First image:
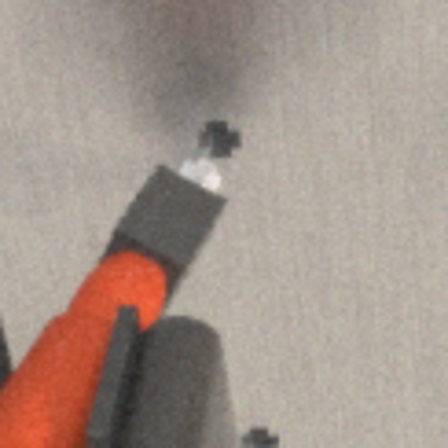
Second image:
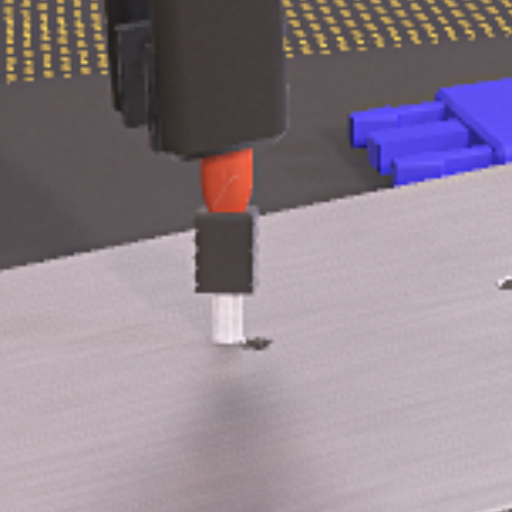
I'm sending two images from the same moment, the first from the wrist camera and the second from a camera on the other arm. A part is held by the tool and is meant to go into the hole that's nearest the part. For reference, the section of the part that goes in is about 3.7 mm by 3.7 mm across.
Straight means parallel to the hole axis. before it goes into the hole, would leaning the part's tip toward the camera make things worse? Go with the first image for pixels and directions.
no

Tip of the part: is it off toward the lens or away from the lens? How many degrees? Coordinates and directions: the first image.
Away from the lens, 5°

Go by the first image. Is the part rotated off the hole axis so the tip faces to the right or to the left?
right

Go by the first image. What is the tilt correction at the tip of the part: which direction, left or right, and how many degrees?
Left, 11°

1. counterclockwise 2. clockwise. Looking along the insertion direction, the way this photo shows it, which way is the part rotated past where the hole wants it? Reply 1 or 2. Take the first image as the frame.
2

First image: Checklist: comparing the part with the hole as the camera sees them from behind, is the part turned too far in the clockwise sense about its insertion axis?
Yes

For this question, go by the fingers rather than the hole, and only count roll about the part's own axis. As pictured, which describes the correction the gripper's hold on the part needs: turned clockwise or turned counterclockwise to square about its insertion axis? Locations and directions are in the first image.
It needs to be turned counterclockwise.

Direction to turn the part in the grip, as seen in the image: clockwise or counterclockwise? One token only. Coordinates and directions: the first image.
counterclockwise

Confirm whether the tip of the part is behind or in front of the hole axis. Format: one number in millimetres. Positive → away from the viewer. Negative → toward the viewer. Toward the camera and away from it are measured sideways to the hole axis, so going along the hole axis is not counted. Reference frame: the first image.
+4.0

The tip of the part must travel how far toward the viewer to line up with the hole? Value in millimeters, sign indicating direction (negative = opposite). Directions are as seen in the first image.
+4.0
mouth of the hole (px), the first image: [217, 139]
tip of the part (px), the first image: [202, 174]
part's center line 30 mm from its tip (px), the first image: [85, 357]
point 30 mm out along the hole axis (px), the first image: [170, 360]
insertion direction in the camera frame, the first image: [0.00, -0.60, 0.80]
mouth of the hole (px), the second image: [256, 343]
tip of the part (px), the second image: [227, 340]
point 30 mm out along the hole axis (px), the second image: [243, 138]
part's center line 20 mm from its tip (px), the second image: [226, 197]
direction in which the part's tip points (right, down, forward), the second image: [0.01, 0.97, 0.24]
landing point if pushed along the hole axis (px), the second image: [227, 344]
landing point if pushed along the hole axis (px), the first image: [203, 171]

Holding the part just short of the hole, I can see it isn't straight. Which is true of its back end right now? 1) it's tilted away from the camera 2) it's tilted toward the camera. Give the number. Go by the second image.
1

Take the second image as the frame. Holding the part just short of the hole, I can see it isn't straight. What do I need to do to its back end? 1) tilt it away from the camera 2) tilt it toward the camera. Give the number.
2
